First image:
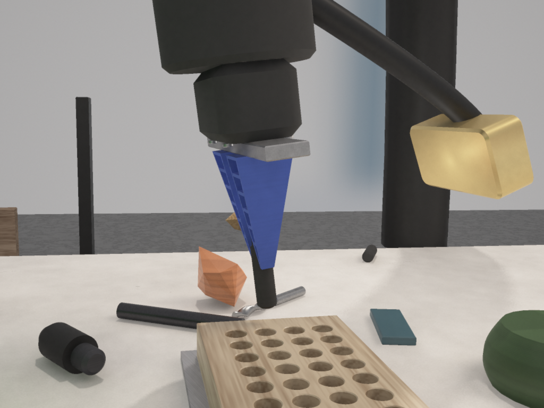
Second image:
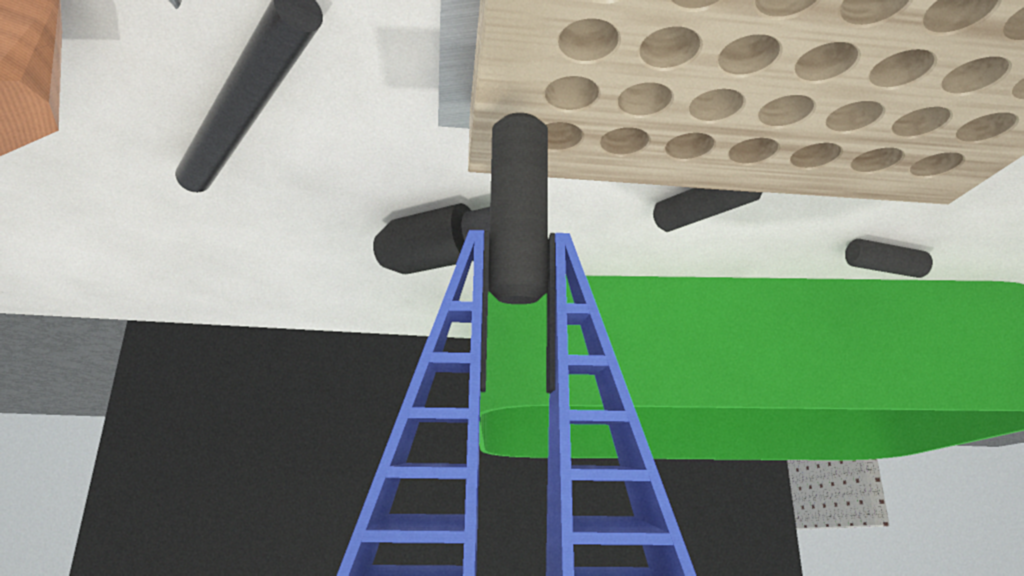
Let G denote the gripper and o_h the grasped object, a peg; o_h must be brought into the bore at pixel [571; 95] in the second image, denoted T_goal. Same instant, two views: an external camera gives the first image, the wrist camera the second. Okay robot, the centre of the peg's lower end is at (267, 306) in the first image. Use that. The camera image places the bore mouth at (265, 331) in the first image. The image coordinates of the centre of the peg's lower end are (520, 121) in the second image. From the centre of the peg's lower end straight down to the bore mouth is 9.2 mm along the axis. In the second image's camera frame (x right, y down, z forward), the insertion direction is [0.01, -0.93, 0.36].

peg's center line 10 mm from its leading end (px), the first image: (265, 287)
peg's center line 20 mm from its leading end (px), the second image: (518, 227)
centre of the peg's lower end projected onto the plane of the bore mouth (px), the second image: (520, 79)
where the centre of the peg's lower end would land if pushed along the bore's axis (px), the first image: (267, 324)
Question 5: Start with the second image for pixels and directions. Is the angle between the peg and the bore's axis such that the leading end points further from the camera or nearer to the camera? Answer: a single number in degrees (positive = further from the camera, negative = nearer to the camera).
-8
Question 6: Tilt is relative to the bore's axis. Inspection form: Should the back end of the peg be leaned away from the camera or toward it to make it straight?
The back end should be leaned 8° toward the camera.
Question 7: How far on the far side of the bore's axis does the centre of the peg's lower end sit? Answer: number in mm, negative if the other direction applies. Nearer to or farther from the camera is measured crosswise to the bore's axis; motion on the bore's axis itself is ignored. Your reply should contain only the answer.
-4.9
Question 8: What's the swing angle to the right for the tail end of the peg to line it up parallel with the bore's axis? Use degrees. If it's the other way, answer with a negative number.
+1
